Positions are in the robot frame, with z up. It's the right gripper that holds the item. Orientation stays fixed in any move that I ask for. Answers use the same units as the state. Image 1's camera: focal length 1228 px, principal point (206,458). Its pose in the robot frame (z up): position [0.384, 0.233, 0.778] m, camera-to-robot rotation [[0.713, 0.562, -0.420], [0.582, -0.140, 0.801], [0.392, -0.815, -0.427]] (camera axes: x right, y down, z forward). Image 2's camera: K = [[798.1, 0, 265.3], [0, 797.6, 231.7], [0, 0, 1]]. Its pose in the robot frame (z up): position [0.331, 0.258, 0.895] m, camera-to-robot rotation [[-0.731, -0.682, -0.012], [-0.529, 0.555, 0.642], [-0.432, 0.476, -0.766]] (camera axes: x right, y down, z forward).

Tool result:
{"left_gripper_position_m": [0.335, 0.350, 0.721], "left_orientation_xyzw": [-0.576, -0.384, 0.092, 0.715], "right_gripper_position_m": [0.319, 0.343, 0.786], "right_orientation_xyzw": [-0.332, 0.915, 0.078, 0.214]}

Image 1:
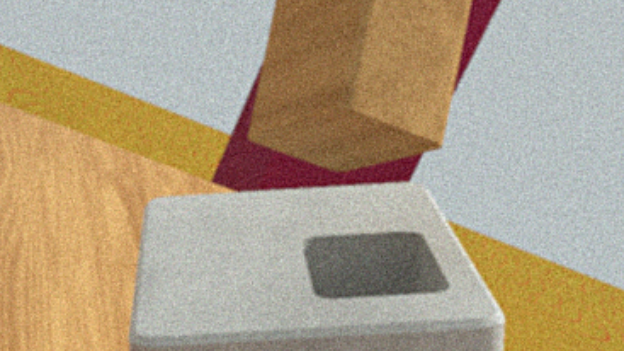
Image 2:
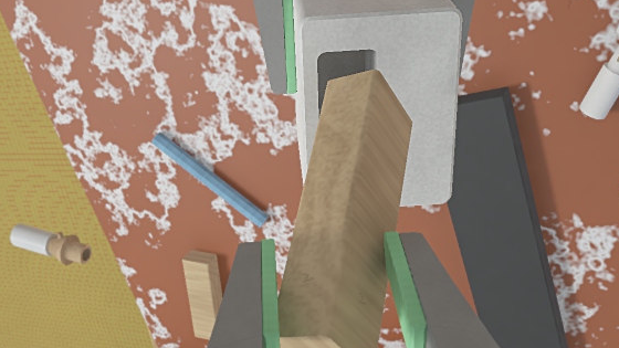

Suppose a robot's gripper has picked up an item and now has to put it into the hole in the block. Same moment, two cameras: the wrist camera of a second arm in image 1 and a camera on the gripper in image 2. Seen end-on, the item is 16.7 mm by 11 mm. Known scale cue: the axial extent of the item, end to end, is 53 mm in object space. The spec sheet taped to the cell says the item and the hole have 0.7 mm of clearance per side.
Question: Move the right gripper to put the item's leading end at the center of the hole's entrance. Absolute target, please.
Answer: [0.324, 0.350, 0.776]
